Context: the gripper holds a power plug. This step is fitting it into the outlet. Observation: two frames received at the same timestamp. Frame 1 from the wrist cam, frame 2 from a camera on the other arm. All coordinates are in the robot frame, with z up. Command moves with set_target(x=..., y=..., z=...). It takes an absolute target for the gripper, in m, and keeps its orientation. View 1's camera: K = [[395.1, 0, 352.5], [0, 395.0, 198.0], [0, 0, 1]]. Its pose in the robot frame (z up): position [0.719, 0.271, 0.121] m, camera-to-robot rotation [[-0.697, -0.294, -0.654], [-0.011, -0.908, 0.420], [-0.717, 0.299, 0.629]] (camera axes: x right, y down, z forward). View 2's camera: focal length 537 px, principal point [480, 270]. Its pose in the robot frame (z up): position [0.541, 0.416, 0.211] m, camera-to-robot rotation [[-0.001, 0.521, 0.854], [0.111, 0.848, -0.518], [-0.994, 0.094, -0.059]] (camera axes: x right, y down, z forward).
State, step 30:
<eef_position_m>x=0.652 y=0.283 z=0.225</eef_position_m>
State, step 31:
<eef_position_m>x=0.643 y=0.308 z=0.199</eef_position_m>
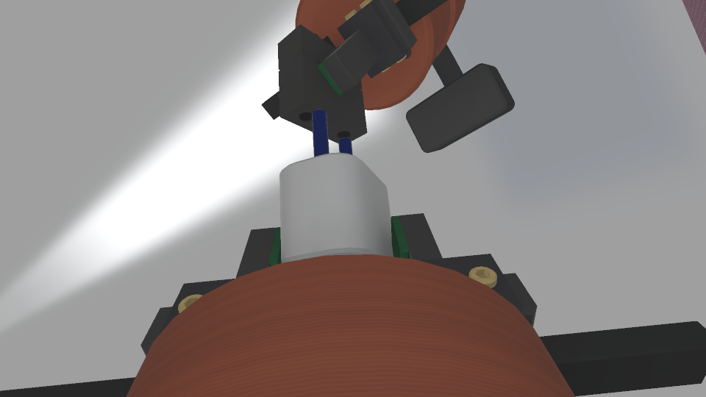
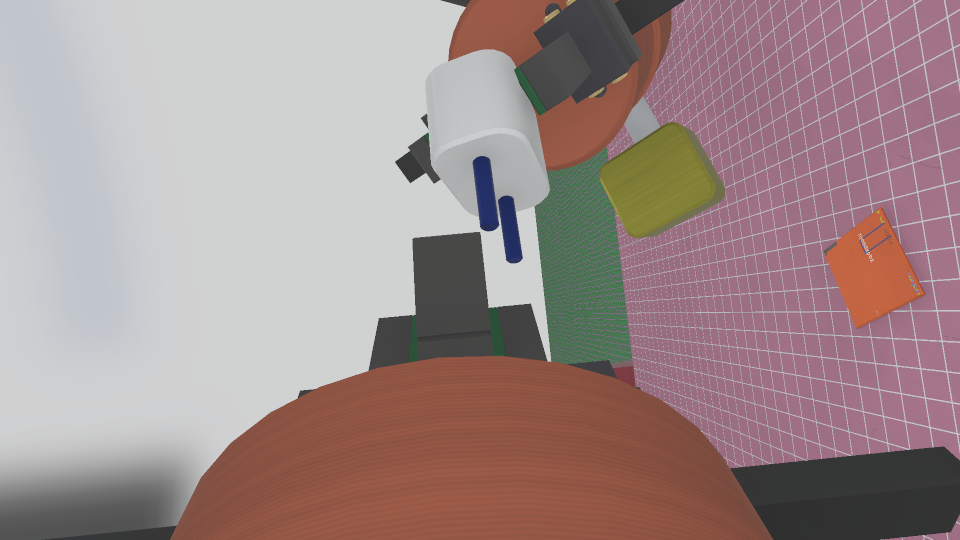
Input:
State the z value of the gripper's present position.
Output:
0.199
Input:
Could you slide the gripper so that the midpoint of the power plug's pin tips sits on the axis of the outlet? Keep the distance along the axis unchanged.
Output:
set_target(x=0.634, y=0.309, z=0.212)
